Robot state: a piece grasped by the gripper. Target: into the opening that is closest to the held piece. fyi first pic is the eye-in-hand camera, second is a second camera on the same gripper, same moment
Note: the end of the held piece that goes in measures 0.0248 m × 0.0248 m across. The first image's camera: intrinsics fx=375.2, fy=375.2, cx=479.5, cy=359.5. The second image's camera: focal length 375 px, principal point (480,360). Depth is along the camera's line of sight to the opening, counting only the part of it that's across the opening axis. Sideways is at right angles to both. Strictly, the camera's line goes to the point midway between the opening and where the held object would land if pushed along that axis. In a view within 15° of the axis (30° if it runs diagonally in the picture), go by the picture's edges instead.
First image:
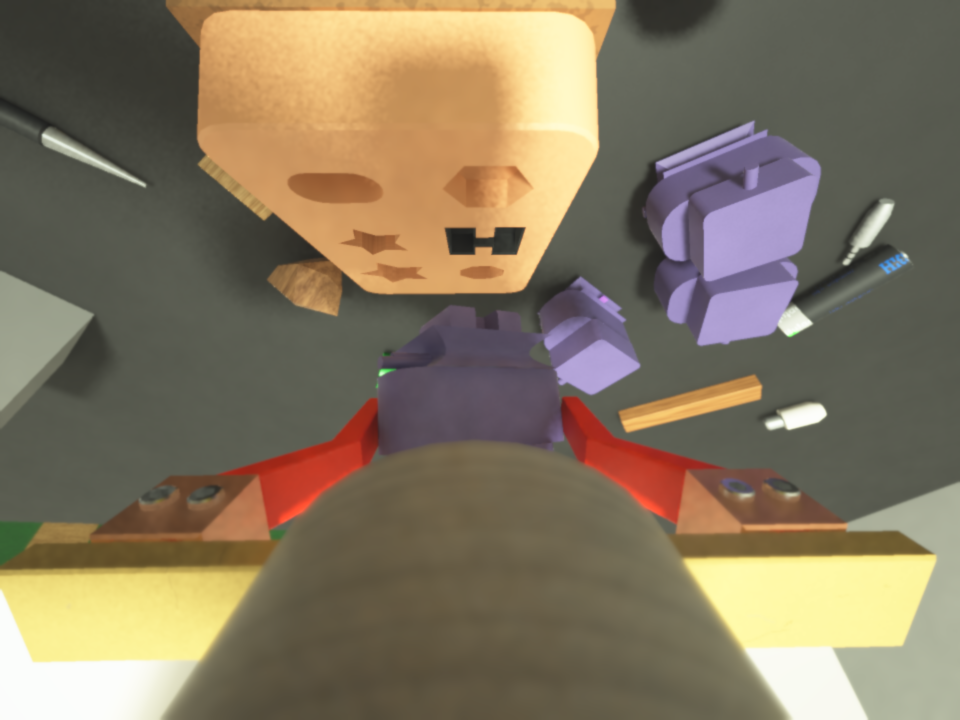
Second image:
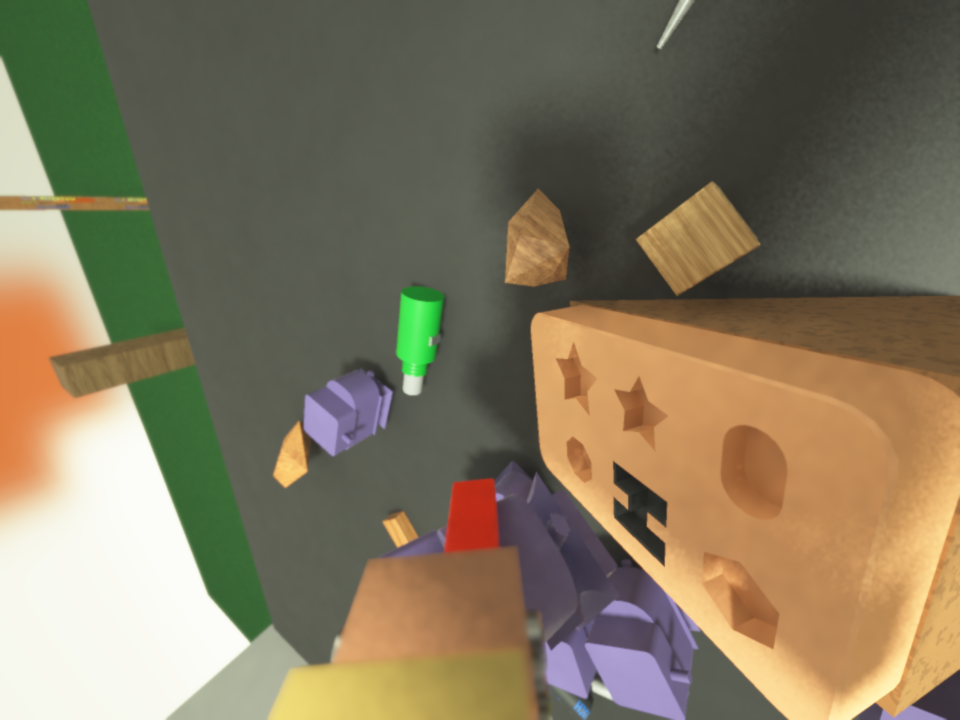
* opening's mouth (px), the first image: (484,242)
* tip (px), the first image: (467,319)
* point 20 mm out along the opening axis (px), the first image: (484,297)
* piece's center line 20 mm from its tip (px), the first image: (471,379)
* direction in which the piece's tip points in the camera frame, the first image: [-0.07, -0.98, 0.18]
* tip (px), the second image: (579,541)
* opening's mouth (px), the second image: (637,510)
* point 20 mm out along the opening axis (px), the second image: (589,529)
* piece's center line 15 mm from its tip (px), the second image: (539,564)
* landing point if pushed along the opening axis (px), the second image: (655,511)
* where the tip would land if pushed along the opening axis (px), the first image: (466,233)

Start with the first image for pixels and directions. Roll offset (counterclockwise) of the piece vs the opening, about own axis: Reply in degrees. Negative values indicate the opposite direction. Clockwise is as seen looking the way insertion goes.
-28

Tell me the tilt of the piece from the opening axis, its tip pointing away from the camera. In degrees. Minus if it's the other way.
+7

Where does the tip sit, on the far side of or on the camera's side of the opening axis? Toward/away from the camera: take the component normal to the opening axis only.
camera's side

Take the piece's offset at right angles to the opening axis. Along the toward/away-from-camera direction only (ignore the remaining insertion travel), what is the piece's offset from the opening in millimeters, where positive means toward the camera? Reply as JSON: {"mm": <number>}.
{"mm": 8.6}

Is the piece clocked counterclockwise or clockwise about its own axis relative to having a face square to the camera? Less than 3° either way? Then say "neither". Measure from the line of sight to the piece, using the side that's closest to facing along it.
clockwise

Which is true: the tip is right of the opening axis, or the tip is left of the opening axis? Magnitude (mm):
6.0 mm left

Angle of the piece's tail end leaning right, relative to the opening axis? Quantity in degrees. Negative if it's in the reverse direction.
+3

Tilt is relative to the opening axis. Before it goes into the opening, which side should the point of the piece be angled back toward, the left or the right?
It should be angled back toward the right.

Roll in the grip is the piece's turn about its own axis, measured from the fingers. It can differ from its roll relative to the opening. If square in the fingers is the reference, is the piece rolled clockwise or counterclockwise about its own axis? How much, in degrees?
28° clockwise

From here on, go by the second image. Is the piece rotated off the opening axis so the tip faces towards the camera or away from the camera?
away

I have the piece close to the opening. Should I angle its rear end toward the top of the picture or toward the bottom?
Top

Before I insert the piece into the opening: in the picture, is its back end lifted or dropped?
Dropped
